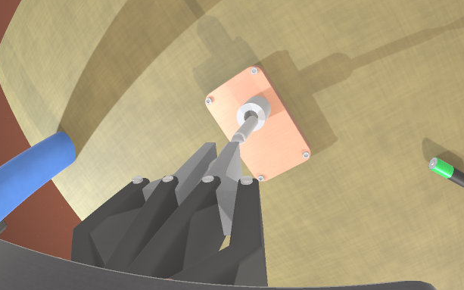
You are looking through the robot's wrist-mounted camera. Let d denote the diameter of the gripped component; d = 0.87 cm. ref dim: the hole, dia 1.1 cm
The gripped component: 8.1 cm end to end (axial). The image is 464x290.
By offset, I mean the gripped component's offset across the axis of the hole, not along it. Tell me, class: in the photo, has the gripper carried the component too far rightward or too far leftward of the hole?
It has carried it too far rightward.

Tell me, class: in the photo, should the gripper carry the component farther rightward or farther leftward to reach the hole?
It should carry it farther leftward.

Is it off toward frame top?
No

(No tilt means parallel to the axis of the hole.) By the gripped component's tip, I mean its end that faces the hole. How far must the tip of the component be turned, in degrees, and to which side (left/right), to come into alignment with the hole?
3 degrees, left

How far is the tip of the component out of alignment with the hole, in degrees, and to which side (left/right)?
3 degrees, right

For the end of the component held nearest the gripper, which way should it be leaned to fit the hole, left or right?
right

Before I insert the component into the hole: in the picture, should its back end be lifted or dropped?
Lifted

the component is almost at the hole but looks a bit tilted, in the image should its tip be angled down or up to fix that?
its tip should be angled down.
